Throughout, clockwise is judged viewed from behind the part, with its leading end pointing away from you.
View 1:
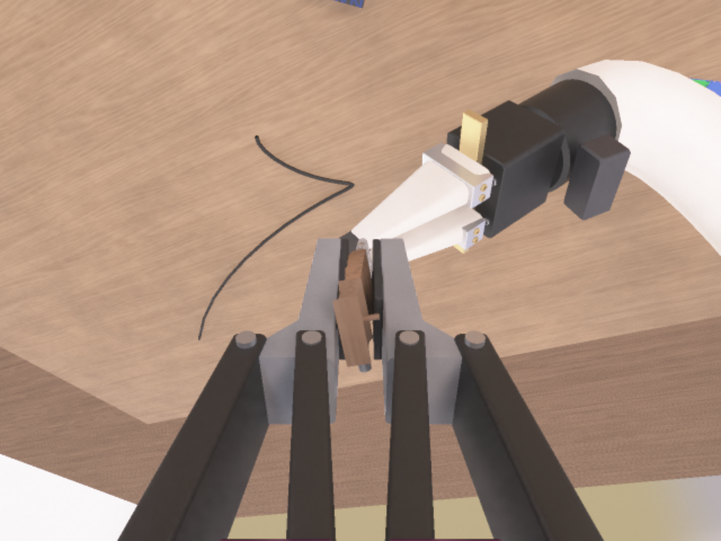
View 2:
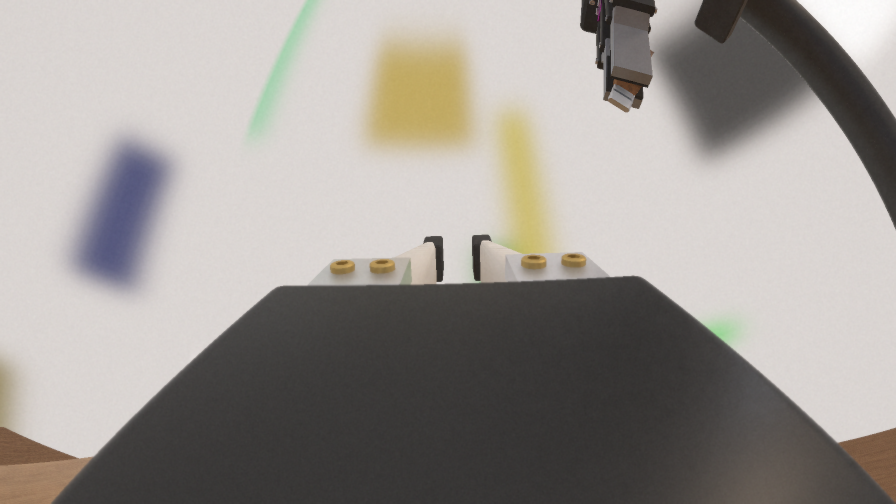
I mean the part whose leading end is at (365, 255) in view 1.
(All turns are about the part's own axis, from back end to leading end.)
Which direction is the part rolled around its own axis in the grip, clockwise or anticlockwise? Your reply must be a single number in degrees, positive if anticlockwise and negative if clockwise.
11
